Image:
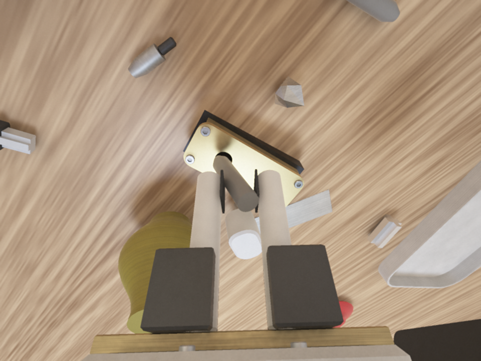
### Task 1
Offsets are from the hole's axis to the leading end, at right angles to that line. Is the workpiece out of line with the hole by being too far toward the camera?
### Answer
Yes
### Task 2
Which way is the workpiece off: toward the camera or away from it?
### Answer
Toward the camera, 3.0 mm.
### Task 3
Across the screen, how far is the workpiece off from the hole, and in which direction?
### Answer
3.6 mm to the left
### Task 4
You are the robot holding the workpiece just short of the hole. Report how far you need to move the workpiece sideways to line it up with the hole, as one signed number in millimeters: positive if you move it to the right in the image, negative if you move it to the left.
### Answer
+3.6 mm
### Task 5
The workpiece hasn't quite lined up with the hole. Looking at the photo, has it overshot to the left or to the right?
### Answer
It has overshot to the left.
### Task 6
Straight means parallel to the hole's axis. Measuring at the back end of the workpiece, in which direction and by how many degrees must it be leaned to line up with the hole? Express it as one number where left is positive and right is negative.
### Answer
+20.0°
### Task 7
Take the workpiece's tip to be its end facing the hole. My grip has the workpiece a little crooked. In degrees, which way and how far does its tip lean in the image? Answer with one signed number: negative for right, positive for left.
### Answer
20.0°
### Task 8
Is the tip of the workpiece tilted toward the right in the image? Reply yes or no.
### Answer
no
